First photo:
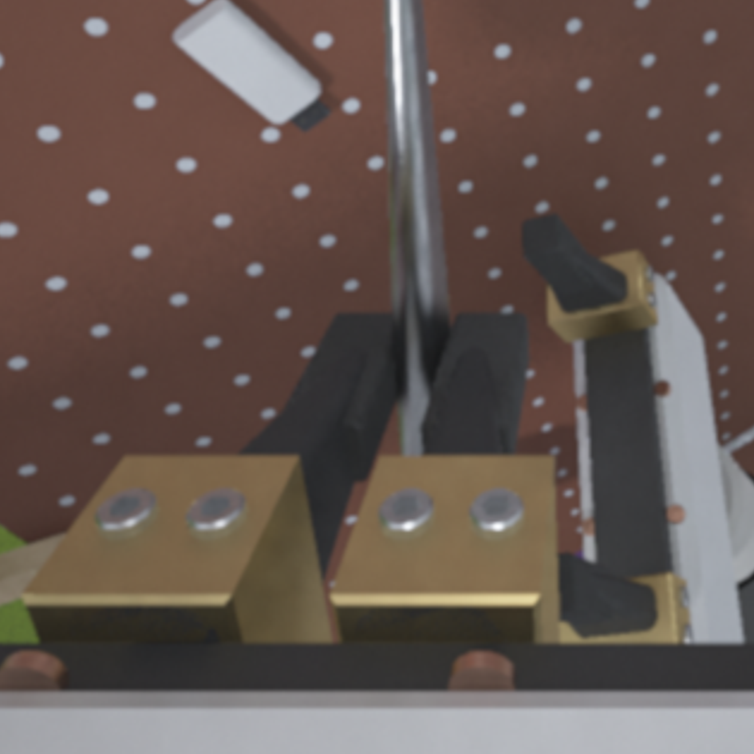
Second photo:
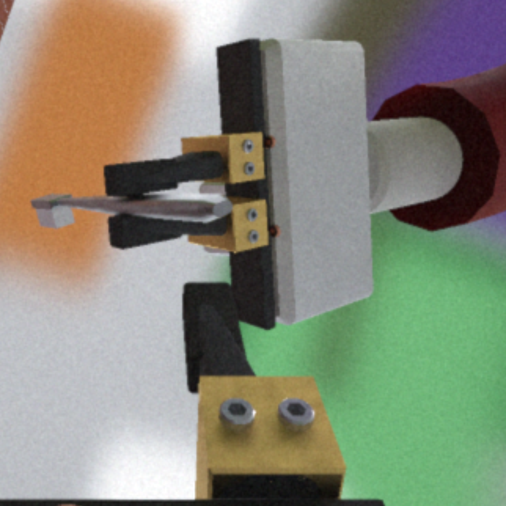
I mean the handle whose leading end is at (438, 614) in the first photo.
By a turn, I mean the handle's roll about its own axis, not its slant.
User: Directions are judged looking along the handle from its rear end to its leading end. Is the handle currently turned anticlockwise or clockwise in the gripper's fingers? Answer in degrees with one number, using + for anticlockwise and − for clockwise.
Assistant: -9.1
